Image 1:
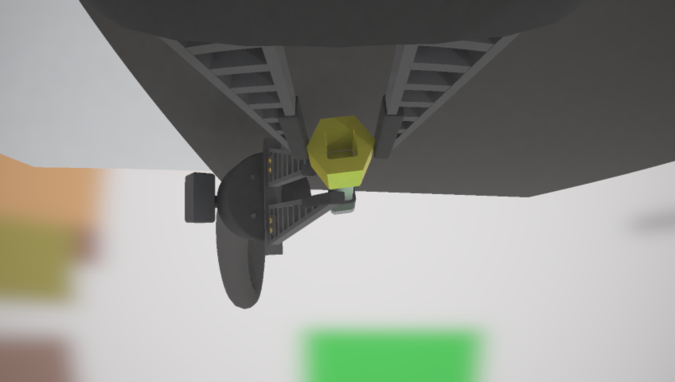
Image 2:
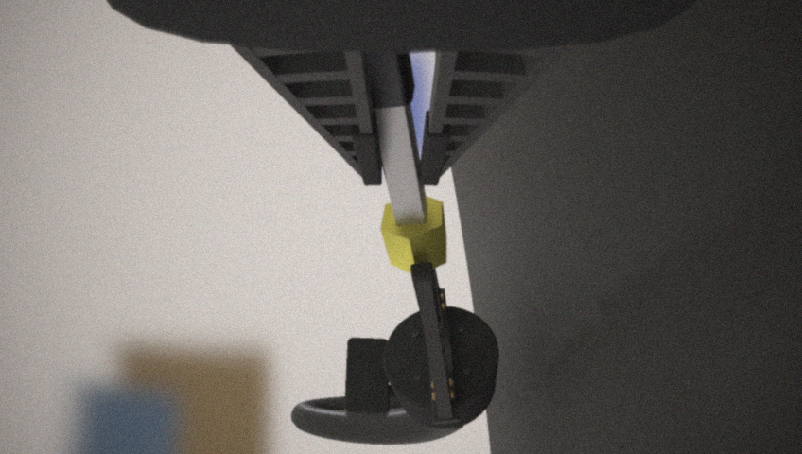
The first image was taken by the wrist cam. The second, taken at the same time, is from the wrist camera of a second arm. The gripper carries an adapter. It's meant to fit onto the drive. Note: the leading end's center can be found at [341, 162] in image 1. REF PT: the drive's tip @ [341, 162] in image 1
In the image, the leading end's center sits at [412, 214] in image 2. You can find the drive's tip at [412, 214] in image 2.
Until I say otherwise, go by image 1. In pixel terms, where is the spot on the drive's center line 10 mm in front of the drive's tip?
[341, 155]
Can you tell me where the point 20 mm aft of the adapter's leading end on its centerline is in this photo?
[341, 147]
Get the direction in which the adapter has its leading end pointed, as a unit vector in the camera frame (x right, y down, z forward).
[0.01, 0.26, 0.97]
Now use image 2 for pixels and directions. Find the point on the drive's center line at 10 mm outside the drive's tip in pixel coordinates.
[415, 230]
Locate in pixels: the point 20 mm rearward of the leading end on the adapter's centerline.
[418, 245]
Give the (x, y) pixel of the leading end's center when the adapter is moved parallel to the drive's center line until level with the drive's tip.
[412, 214]
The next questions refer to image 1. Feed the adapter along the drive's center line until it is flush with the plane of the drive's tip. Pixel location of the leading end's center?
[341, 162]
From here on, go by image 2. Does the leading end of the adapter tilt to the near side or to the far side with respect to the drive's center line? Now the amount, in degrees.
0°
